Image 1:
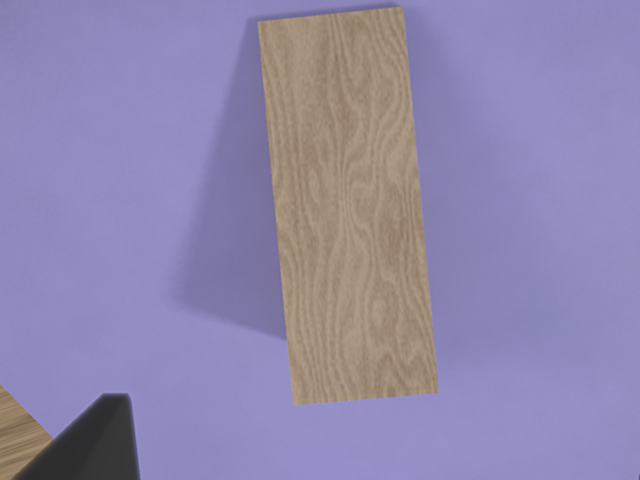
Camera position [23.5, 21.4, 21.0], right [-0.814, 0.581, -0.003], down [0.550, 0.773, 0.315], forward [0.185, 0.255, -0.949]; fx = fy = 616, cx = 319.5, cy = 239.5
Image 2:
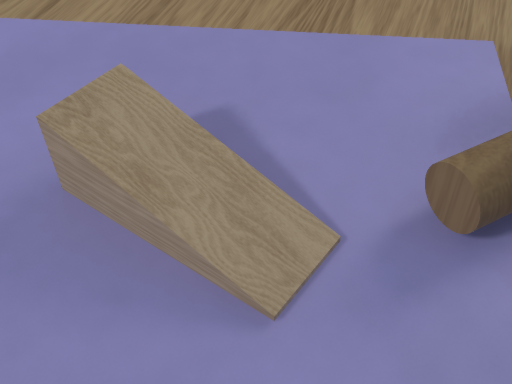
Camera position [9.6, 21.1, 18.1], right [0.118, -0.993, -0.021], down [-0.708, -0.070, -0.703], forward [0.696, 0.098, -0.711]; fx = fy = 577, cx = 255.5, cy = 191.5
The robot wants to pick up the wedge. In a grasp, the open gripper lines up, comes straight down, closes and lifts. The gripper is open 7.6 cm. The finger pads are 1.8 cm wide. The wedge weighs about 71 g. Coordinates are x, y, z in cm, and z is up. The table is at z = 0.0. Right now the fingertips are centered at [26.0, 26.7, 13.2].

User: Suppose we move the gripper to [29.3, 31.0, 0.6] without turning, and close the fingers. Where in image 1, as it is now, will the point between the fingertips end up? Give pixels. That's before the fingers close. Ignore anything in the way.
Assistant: [343, 352]

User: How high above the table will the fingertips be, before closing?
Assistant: 0.6 cm

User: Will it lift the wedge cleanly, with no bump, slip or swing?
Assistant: Yes.
